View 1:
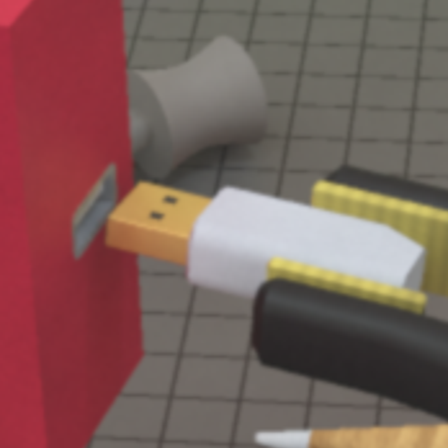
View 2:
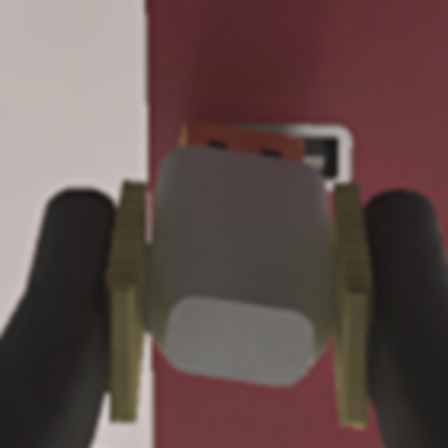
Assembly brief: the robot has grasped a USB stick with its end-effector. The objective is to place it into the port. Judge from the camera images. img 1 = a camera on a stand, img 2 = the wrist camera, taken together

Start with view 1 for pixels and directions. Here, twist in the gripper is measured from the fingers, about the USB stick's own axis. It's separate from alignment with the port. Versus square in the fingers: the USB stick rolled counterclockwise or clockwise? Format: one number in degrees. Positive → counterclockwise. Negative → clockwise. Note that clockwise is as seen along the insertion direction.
-9
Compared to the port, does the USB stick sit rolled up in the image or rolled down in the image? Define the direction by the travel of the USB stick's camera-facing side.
Up
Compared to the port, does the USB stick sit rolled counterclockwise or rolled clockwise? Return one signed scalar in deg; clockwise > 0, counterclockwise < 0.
9
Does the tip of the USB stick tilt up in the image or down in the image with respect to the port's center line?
Up
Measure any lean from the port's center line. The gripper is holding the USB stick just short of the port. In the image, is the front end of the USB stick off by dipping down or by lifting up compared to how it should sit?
up
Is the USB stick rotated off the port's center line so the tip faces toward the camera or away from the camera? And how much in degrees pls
Toward, 3 degrees
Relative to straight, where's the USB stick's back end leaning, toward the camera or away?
It's leaning away from the camera.
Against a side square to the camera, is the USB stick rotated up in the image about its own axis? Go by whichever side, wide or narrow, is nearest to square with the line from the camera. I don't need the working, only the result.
No
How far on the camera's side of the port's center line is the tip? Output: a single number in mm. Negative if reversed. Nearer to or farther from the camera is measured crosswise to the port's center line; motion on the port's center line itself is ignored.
-4.4
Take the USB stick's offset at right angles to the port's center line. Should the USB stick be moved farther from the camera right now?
No
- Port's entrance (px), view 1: (94, 210)
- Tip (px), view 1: (122, 213)
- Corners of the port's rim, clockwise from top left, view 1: (111, 170), (113, 201), (77, 252), (75, 220)
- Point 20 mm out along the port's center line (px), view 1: (235, 237)
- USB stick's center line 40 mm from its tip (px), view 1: (406, 283)
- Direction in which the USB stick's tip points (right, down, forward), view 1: [-0.94, -0.24, 0.25]
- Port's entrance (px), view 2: (277, 158)
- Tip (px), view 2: (240, 147)
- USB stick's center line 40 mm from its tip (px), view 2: (238, 337)
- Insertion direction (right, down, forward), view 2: [0.02, -0.47, 0.88]
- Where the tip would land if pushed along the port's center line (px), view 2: (240, 137)
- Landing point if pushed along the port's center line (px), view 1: (106, 209)
